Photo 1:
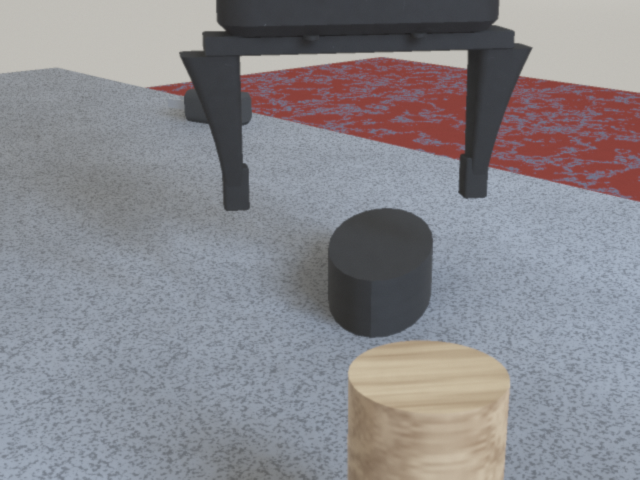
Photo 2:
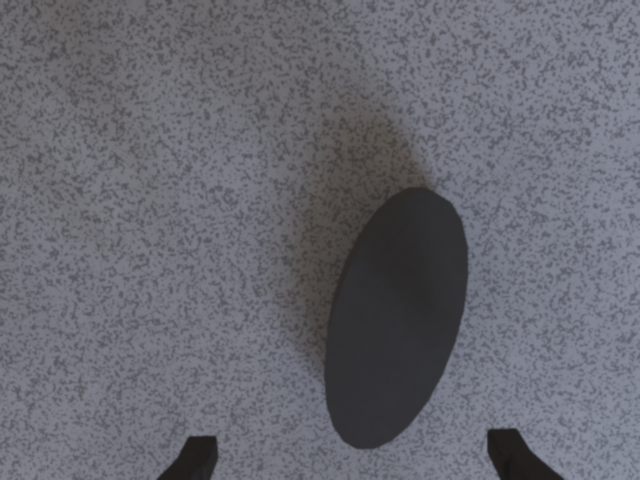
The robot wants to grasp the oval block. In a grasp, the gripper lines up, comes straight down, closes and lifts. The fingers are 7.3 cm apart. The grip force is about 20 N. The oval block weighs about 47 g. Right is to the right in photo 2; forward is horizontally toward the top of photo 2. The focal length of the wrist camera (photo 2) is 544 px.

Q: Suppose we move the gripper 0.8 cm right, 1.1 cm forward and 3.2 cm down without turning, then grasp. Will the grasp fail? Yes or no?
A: No
